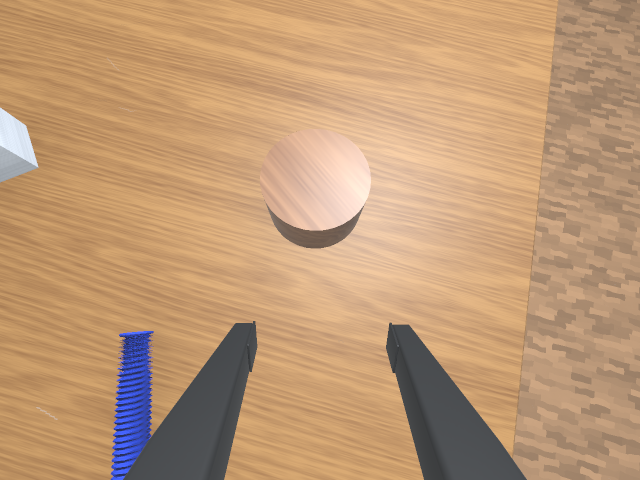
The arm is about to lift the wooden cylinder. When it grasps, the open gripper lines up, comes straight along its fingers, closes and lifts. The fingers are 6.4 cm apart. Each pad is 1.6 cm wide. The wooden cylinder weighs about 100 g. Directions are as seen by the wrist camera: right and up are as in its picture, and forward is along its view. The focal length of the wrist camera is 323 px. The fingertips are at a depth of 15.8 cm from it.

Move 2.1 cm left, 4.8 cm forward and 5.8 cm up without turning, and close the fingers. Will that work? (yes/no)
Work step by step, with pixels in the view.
Open fingertips: (238, 220) and (339, 222)
Their height above the table: 3.4 cm
Way in: a finger hits the wooden cylinder at (341, 224).
Answer: no
